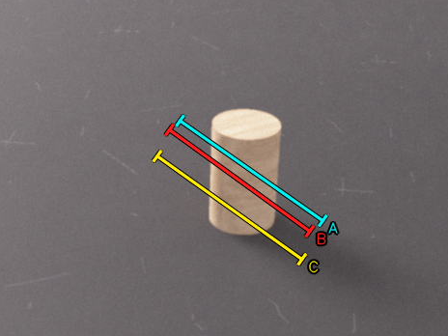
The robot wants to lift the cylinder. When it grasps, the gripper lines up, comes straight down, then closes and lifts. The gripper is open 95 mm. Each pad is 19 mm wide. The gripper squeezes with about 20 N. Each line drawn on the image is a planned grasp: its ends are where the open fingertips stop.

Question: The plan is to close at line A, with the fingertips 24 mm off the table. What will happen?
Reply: It's held firmly, and lifts cleanly.
